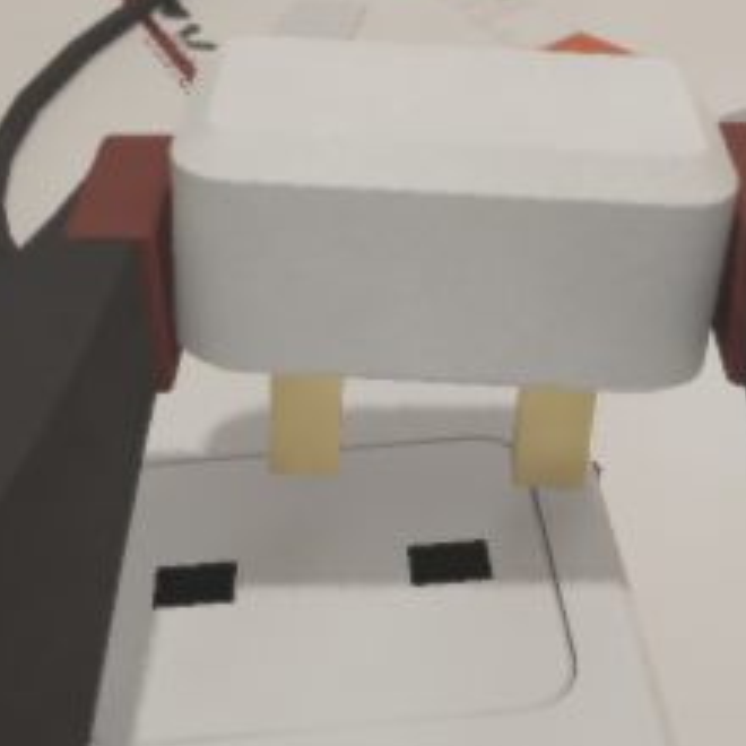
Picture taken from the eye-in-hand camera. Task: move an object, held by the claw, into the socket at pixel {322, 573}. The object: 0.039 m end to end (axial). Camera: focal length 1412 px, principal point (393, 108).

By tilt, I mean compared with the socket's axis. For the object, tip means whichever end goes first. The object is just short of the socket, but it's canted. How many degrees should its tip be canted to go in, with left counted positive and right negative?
-5°

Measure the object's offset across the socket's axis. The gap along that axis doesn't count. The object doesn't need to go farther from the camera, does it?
No, it doesn't.

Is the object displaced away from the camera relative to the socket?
Yes

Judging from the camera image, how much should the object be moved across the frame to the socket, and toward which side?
10 mm toward the left

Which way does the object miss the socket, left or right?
right

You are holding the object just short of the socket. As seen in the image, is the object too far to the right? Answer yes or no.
Yes

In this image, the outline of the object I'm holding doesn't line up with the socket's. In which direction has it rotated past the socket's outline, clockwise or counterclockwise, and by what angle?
Clockwise, 6°.
